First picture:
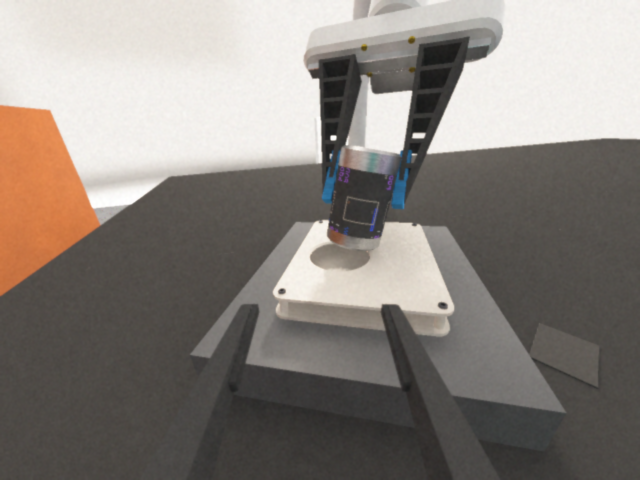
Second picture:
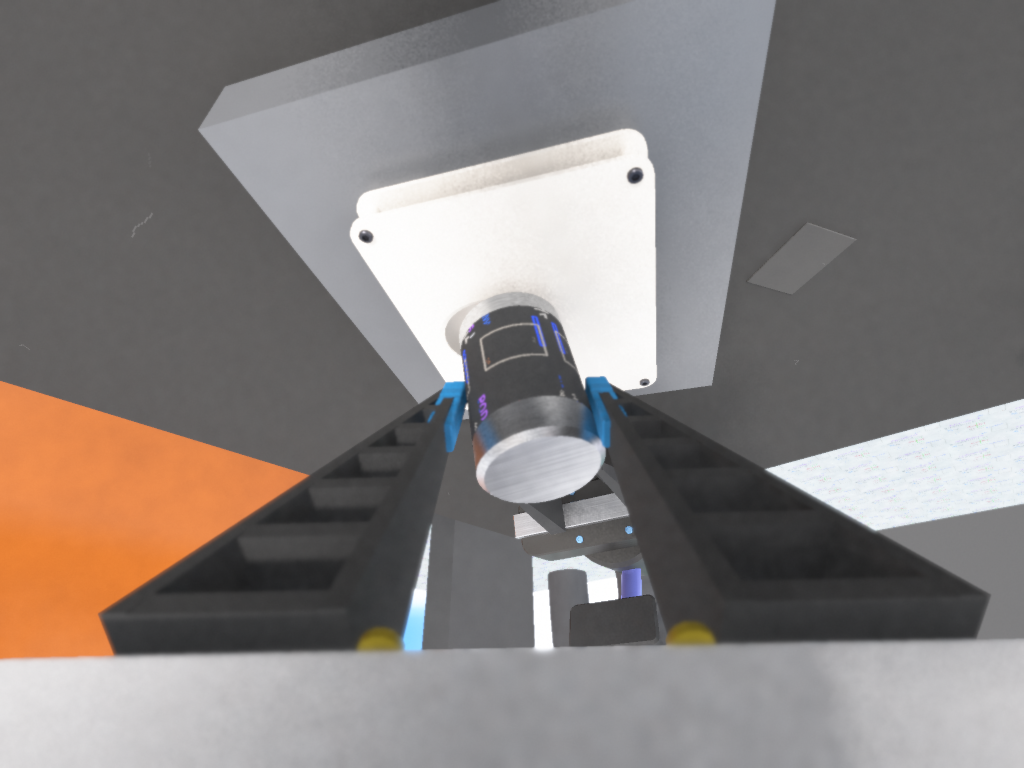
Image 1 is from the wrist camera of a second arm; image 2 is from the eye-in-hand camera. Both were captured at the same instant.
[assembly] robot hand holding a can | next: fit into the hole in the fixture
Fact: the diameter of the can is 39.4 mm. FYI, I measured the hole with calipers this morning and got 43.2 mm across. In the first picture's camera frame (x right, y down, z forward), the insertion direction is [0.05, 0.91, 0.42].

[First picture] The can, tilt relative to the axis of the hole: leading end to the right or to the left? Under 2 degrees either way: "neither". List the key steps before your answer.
Leading end at (352, 241)
50 mm back along its center line: (366, 172)
If it were straight, that would be at (352, 172)
The difference has a component of 14.5 px to the right
At about 1.52 px/mm, that's 14.5 / 1.52 = 9.5 mm
Its back end leans asin(9.5 / 50) = 11° that way, so its leading end points to the left
Final answer: left
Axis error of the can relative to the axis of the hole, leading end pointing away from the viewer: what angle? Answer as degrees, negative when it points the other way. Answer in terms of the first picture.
-6
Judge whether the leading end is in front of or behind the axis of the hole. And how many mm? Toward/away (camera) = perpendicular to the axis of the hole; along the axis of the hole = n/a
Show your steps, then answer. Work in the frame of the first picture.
The first picture: leading end at (352, 241), hole at (339, 254)
The second picture: leading end at (509, 330), hole at (496, 338)
Let g be the gap along the axis, d the offset away from the first picture's camera, and s the offset to the right in the first picture
s ≈ 9.2 mm
In the first picture it looks 9.5 mm out along the axis: 0.88 g + 0.47 d - 0.01 s = 9.5
In the second picture it looks -3.1 mm out along the axis: 0.78 g - 0.58 d - 0.24 s = -3.1
Solving: g = 5.9 mm, d = 9.4 mm
Final answer: behind, 9.4 mm
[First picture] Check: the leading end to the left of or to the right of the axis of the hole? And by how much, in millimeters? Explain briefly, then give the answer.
Leading end at (352, 241), hole at (339, 254)
Gap along the axis ≈ 5.8 mm
Pushed straight in, it lands at (352, 248)
Its miss has a component of 12.6 px to the right
Scale that way ≈ 1.37 px/mm
Offset = 12.6 / 1.37 = 9.2 mm
Final answer: right, 9.2 mm
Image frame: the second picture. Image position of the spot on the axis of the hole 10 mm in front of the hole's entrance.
(496, 358)
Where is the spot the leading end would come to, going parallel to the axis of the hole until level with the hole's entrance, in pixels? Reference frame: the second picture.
(509, 319)
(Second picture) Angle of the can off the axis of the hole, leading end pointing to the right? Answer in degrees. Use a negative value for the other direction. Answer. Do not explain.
-8
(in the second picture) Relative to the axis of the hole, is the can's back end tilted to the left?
no
